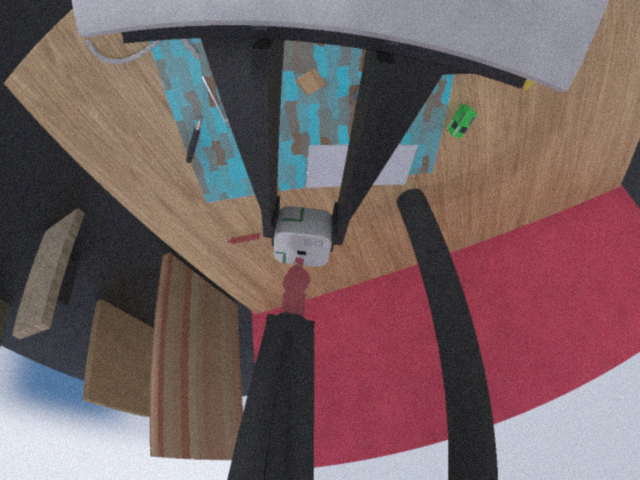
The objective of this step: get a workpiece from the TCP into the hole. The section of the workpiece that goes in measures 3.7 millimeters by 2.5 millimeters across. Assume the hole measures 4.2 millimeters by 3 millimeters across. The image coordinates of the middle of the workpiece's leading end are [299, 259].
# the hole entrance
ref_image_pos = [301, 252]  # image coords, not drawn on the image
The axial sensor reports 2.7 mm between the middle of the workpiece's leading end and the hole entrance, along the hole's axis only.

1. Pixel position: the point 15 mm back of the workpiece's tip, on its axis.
[295, 288]

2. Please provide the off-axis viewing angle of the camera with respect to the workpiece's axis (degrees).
58

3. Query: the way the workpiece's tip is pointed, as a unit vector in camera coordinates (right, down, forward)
[0.08, -0.81, 0.59]

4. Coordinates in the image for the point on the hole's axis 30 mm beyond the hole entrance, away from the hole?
[295, 312]

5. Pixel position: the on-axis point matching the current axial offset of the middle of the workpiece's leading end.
[301, 257]

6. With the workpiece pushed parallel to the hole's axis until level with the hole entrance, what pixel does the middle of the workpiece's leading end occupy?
[299, 254]

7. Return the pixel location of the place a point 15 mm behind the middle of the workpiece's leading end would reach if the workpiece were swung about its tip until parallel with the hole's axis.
[296, 287]

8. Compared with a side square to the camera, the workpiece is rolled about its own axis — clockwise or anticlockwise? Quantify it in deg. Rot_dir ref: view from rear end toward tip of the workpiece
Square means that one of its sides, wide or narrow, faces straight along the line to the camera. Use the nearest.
Unclear from this view: somewhere between 41 degrees clockwise and 8 degrees anticlockwise. A closer look or another angle would help.

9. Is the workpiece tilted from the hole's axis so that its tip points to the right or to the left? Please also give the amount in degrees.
1 degree right

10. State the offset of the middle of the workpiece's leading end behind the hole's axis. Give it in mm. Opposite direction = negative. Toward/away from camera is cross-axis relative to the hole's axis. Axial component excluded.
1.2

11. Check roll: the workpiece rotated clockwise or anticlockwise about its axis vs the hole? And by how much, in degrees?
Unclear from this view: somewhere between 59 degrees clockwise and 9 degrees clockwise. A closer look or another angle would help.

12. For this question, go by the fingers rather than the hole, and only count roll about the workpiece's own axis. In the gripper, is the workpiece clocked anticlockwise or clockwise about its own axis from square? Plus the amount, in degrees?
Hard to tell from this view: somewhere between 54 degrees clockwise and 4 degrees clockwise. I'd look again from closer, or from another side.

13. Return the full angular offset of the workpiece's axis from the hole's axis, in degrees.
3
